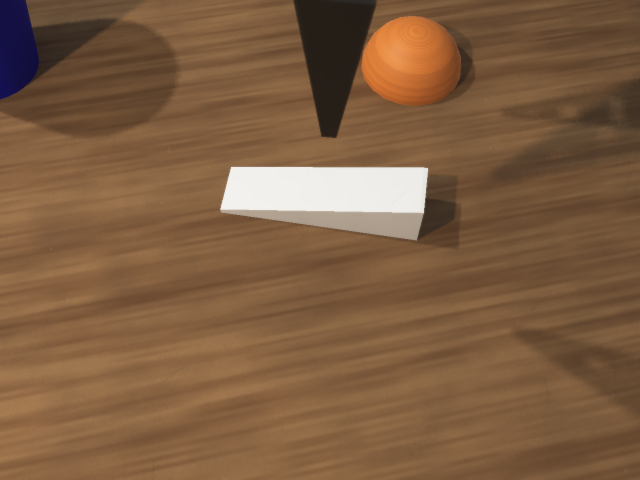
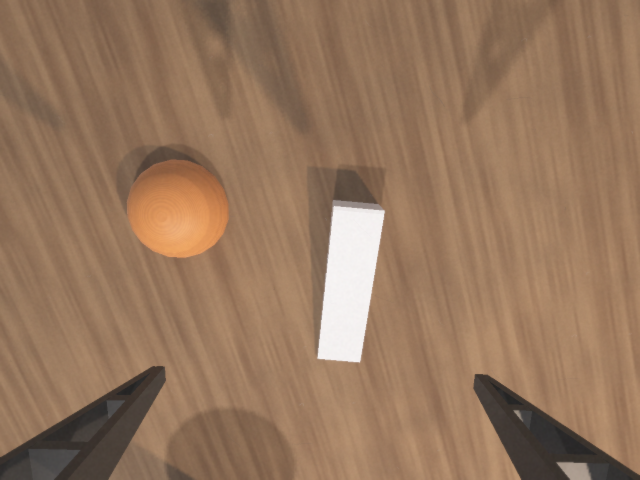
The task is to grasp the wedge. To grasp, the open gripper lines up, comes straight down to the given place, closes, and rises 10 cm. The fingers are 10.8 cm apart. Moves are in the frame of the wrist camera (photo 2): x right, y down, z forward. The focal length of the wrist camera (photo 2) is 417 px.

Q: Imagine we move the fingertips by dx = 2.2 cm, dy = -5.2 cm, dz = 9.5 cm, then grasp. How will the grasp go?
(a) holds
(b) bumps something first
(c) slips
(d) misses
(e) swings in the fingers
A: a
